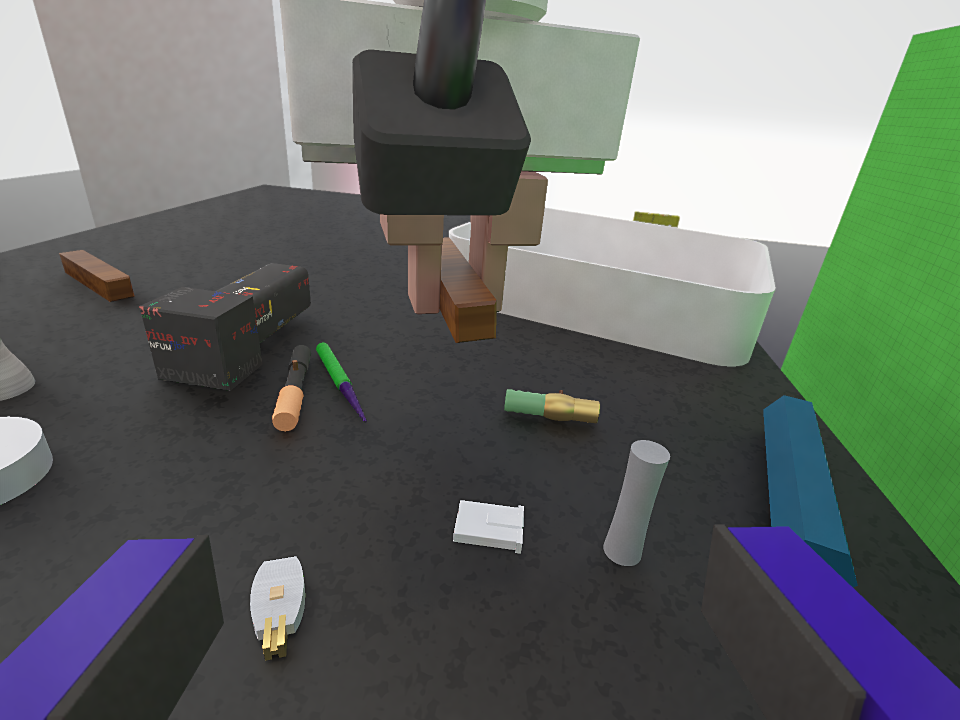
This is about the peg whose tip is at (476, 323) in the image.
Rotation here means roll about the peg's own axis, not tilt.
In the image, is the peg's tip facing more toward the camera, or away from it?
toward
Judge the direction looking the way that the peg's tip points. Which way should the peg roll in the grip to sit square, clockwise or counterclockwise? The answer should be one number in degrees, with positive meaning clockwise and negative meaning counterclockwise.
-4
